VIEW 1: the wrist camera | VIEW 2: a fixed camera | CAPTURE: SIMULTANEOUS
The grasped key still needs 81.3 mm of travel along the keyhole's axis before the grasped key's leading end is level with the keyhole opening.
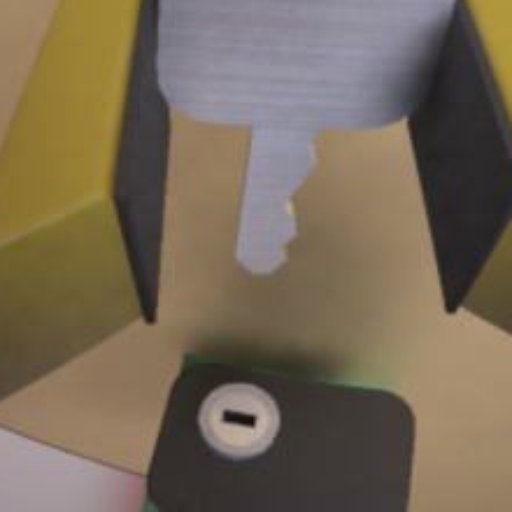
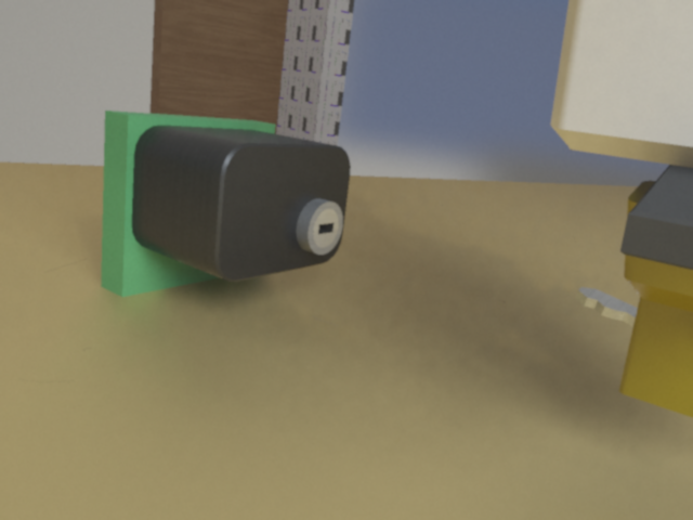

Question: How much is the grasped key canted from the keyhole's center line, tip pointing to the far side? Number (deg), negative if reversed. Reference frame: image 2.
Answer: -3
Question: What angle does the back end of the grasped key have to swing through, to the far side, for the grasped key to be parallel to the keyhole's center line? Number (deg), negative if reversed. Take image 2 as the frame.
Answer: -3
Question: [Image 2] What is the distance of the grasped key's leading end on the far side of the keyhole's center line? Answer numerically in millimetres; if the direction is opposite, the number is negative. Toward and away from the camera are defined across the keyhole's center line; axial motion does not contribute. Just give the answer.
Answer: 2
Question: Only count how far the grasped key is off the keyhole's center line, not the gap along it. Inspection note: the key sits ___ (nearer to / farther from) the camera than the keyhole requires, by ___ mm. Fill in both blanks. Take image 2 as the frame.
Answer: Farther from, 2 mm
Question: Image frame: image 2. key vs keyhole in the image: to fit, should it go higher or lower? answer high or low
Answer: low
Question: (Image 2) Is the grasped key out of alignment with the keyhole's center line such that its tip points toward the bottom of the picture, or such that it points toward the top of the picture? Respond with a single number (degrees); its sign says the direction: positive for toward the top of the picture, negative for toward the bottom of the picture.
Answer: 10
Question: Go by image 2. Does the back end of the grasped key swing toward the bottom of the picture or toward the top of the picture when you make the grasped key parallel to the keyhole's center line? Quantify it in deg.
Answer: up, 10°
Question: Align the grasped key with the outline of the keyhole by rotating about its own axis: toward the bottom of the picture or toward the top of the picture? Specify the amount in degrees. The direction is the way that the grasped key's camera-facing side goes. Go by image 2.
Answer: up, 11°
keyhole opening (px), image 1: (239, 418)
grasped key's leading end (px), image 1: (260, 265)
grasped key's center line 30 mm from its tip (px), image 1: (295, 73)
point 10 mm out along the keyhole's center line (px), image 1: (242, 407)
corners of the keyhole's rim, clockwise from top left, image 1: (223, 409), (257, 415), (255, 428), (220, 422)
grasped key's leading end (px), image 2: (578, 292)
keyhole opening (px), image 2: (326, 228)
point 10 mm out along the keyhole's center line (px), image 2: (350, 235)
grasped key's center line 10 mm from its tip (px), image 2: (616, 310)
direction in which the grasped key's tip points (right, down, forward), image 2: [-0.76, -0.42, 0.50]
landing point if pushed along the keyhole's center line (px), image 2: (331, 223)
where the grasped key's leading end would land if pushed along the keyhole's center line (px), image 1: (227, 423)
